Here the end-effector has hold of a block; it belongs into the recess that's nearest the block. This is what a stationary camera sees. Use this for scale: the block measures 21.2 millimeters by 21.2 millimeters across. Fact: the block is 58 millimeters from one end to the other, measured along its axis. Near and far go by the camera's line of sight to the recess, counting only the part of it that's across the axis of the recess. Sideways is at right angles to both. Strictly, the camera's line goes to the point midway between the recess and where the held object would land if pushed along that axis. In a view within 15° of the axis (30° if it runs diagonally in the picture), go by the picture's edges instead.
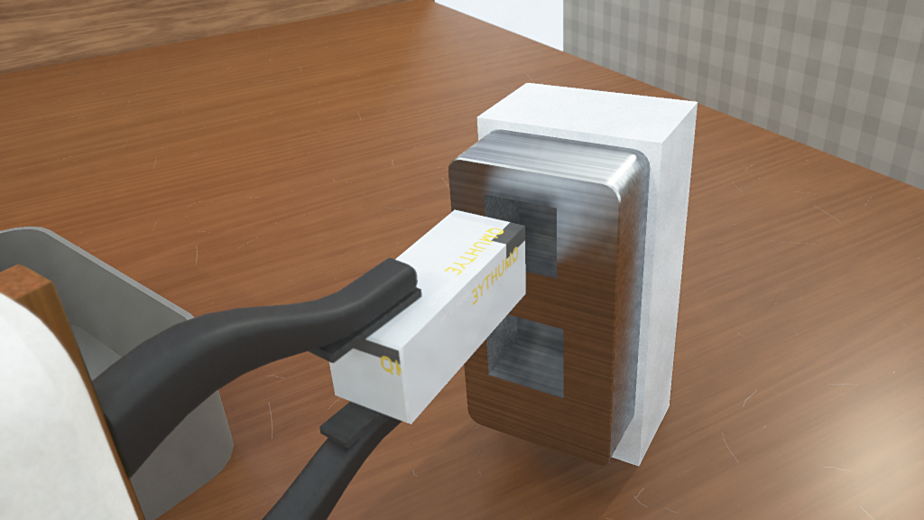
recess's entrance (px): (520, 236)
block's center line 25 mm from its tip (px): (443, 297)
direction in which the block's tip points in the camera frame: [0.50, -0.47, 0.73]
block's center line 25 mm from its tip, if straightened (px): (443, 297)
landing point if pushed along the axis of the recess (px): (506, 235)
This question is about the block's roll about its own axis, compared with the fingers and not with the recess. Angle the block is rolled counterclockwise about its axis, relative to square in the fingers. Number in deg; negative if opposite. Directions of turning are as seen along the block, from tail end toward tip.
0
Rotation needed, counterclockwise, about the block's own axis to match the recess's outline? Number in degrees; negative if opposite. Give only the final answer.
+1
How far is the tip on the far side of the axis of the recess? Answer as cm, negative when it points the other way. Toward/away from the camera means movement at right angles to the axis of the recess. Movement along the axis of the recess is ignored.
+0.3
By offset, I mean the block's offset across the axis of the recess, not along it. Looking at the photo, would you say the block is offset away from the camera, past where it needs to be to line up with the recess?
Yes
